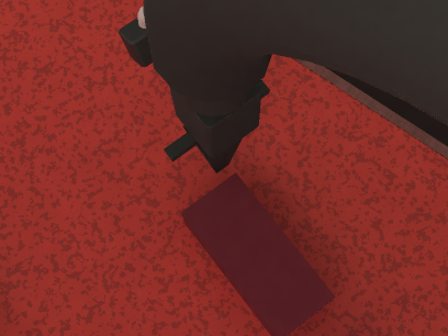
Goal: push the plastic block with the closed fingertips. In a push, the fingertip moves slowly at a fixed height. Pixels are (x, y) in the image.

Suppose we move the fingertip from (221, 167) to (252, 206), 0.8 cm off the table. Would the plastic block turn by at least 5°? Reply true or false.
true

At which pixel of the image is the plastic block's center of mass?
(256, 258)

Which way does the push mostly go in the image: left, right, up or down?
down
